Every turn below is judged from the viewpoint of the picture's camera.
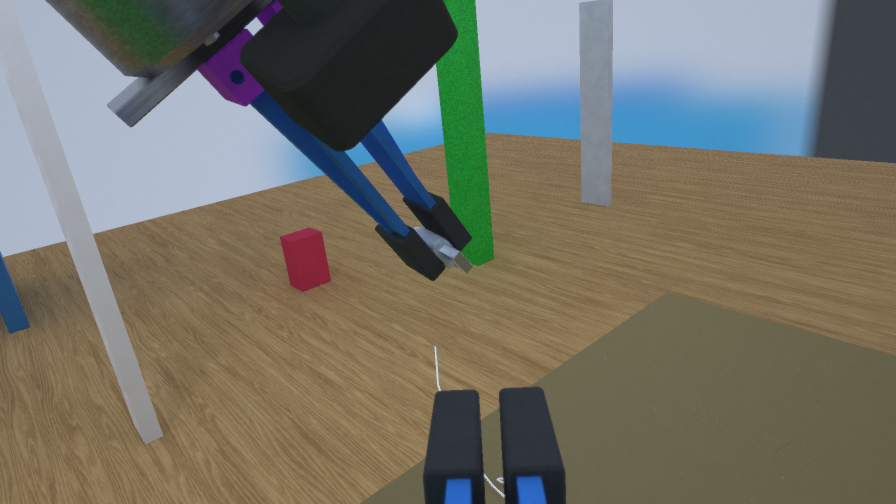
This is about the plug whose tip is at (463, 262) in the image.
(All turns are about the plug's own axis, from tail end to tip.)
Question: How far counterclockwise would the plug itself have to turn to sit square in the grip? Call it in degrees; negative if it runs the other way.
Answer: -4
